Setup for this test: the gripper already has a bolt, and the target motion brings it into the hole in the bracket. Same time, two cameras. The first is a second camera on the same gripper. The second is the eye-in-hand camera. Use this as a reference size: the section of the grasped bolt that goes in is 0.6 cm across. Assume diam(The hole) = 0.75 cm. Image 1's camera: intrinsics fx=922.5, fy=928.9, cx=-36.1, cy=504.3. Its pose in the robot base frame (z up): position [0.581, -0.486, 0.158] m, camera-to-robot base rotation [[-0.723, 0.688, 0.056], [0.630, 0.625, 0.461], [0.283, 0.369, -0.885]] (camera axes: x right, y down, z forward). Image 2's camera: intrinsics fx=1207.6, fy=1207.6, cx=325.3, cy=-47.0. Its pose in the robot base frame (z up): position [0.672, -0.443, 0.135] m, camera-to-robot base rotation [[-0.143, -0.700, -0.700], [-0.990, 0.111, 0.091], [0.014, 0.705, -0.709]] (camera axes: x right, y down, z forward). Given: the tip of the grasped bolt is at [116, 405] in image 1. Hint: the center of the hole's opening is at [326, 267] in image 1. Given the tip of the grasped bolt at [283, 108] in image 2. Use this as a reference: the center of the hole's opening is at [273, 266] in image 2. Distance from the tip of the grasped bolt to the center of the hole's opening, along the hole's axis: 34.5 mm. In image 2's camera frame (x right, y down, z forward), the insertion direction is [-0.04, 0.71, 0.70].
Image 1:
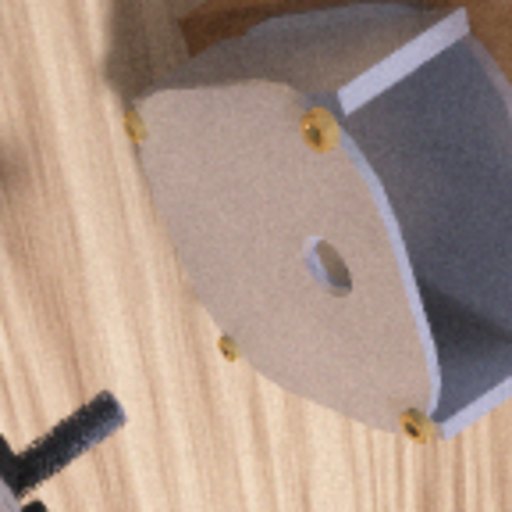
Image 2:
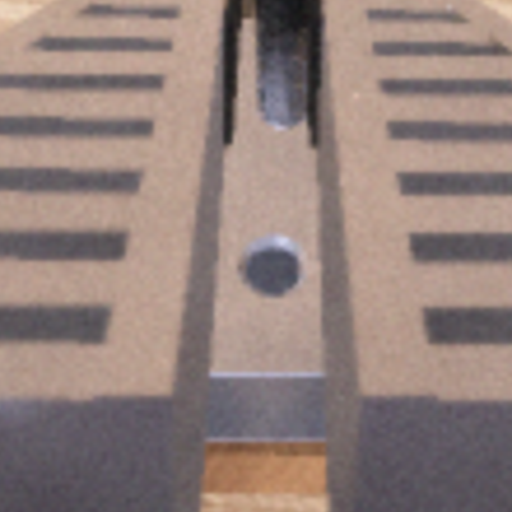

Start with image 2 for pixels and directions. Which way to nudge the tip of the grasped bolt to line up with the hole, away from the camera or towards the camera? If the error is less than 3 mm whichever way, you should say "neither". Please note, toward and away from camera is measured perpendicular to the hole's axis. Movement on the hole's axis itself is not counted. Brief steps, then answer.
Image 2: tip at [283, 108], hole at [273, 266]
Image 1: tip at [116, 405], hole at [326, 267]
Let g be the gap along the axis, d the offset away from image 2's camera, and s the offset to the right in image 2
s ≈ 0.8 mm
In image 2 it looks 17.4 mm out along the axis: 0.51 g + 0.86 d = 17.4
In image 1 it looks 30.5 mm out along the axis: 0.89 g + 0.4 d - 0.22 s = 30.5
Solving: g = 34.6 mm, d = -0.3 mm
Answer: neither
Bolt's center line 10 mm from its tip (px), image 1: [56, 449]
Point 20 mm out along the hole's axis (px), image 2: [275, 180]
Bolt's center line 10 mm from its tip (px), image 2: [282, 51]
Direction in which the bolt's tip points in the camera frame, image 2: [-0.01, 0.71, 0.71]
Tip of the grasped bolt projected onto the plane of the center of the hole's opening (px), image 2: [279, 267]
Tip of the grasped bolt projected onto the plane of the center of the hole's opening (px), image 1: [325, 262]
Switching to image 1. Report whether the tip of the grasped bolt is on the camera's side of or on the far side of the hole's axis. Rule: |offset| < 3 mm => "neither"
neither
